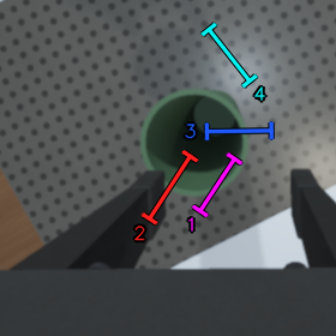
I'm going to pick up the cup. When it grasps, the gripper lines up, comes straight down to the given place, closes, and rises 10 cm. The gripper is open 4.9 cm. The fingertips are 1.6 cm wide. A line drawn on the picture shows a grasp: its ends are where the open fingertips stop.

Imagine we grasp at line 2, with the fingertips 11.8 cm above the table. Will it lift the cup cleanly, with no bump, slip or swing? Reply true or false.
false
